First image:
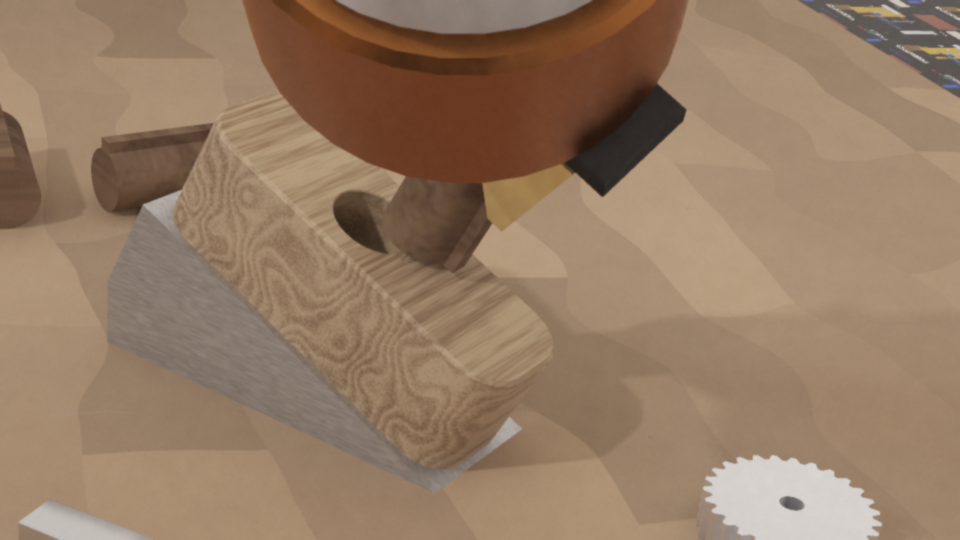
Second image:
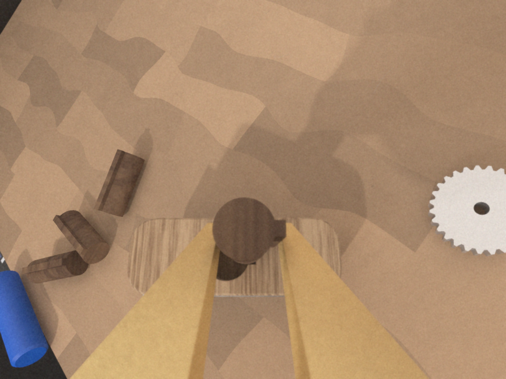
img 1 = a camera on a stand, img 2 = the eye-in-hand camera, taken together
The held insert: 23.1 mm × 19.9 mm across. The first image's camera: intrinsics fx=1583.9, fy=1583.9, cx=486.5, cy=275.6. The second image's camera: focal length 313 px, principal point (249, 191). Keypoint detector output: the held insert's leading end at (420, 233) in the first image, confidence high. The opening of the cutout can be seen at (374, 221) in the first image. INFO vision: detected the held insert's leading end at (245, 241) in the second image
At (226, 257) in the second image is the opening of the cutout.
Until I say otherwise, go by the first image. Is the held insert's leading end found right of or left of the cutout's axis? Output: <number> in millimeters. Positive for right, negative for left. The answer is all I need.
10.9
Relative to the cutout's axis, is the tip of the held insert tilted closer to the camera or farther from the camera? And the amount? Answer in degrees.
farther, 2°
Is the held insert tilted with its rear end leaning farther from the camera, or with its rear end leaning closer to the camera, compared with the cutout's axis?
closer
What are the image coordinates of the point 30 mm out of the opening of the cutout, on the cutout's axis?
(428, 129)
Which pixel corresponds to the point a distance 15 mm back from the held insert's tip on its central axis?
(446, 189)
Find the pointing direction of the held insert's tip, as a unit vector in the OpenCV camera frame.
[-0.44, 0.66, 0.60]
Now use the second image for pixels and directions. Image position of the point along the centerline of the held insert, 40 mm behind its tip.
(244, 231)
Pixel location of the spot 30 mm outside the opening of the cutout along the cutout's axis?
(219, 250)
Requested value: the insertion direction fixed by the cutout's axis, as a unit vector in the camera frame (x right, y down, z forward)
[0.01, 0.28, 0.96]
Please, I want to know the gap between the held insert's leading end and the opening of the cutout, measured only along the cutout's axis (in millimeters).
1.8 mm
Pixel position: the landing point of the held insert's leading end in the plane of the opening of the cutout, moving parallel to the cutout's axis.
(245, 242)
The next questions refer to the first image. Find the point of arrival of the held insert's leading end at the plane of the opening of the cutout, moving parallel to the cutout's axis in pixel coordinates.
(416, 238)
